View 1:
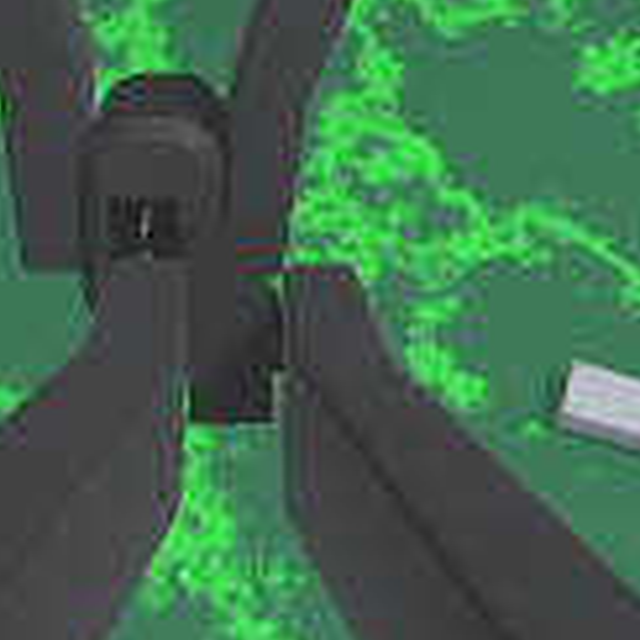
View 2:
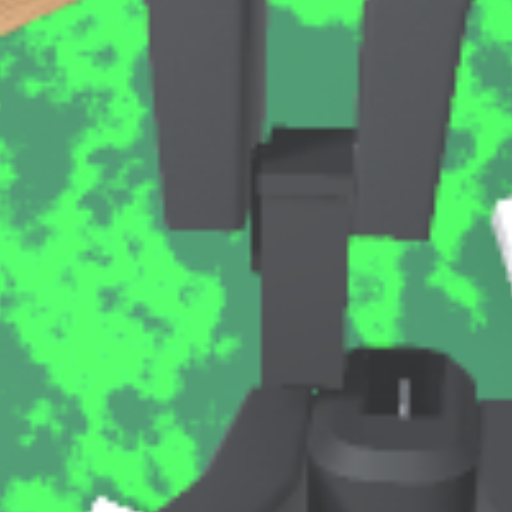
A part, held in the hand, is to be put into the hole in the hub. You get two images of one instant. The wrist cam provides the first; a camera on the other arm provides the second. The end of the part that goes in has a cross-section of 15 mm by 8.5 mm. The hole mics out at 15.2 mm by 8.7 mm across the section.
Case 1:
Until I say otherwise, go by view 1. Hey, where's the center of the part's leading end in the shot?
(231, 272)

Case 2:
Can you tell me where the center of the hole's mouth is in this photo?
(143, 258)

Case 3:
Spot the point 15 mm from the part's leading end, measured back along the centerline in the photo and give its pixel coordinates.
(230, 323)

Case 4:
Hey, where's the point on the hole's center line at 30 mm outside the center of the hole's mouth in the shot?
(123, 367)

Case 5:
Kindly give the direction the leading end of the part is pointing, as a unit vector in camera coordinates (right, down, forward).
[-0.10, -0.43, 0.90]

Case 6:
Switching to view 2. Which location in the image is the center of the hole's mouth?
(405, 383)

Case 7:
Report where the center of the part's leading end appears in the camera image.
(304, 358)

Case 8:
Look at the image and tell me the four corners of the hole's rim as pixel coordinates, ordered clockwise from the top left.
(367, 350), (445, 354), (446, 418), (361, 413)

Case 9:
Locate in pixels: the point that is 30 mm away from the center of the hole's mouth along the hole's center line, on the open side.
(422, 109)

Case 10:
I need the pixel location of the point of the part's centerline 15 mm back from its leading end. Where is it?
(308, 225)

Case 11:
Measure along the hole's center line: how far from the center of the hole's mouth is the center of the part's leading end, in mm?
2 mm

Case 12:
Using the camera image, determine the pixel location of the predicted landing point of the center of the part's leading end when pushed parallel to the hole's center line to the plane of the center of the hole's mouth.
(304, 375)

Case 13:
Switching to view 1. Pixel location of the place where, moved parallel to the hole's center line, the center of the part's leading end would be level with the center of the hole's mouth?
(232, 265)

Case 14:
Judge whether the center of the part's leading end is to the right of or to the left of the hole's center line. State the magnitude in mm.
11 mm right

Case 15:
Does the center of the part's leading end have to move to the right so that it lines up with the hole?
no

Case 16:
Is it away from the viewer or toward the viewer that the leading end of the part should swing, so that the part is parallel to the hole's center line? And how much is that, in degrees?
0 deg

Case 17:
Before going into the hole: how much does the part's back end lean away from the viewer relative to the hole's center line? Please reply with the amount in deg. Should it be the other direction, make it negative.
0

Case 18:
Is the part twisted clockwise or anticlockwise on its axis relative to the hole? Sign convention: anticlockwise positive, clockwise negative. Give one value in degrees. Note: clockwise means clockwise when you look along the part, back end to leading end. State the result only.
2
